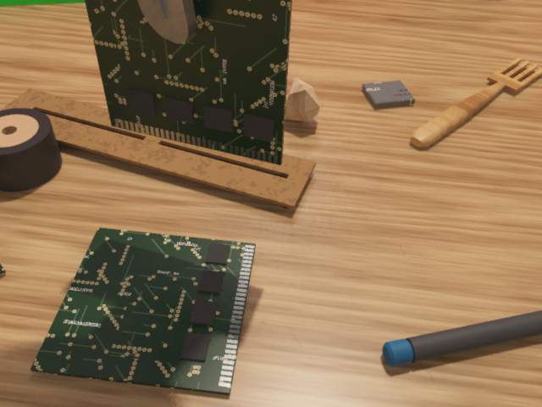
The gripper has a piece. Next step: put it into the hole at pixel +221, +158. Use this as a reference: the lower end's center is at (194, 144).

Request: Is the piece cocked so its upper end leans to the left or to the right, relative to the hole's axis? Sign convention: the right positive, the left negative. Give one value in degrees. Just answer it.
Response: 0
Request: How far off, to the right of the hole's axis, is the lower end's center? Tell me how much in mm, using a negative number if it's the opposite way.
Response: -10.7
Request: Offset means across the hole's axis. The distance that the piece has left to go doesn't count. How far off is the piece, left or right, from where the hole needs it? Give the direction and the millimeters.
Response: 10.7 mm left
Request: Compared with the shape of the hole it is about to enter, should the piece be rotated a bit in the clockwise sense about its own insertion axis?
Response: Yes
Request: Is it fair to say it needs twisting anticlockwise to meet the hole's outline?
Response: No
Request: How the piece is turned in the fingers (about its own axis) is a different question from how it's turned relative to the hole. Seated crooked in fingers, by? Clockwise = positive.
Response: -18°
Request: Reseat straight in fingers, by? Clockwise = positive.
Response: +18°
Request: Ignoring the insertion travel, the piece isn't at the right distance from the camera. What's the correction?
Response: Move it farther from the camera.
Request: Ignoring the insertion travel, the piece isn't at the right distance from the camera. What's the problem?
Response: It's too close to the camera.
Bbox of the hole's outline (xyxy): [158, 140, 289, 178]
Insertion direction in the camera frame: [-0.03, 0.72, 0.69]
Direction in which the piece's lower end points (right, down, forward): [-0.03, 0.73, 0.69]
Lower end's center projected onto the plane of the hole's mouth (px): (201, 228)
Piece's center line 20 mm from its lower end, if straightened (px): (189, 95)
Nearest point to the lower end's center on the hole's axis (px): (218, 77)
